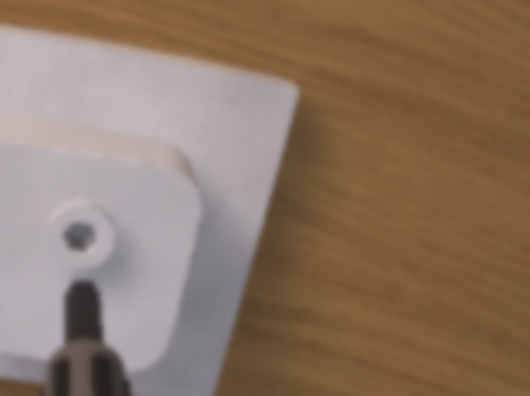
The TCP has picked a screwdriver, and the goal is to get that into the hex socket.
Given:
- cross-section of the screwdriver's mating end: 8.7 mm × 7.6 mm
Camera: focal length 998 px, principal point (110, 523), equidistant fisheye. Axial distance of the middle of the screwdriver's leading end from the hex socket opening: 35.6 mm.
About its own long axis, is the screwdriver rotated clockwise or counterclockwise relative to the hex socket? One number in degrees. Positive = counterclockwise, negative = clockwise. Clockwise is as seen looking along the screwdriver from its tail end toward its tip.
10
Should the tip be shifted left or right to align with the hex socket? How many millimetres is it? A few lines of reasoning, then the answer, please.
Tip at (82, 293), hex socket at (80, 238)
Gap along the axis ≈ 35.6 mm
Pushed straight in, it lands at (82, 239)
Its miss has a component of 2.1 px right
Scale that way ≈ 3.71 px/mm
Offset = 2.1 / 3.71 = 0.6 mm
Final answer: left, 0.6 mm
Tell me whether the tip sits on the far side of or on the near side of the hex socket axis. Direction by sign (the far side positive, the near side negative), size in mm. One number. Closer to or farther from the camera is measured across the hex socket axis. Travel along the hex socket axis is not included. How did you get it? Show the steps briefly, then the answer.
Tip at (82, 293), hex socket at (80, 238)
Gap along the axis ≈ 35.6 mm
Pushed straight in, it lands at (82, 239)
Its miss has a component of 1.4 px to the far side
Scale that way ≈ 3.41 px/mm
Offset = 1.4 / 3.41 = 0.4 mm
Final answer: 0.4
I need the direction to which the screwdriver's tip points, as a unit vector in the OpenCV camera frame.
[-0.04, -0.61, 0.79]
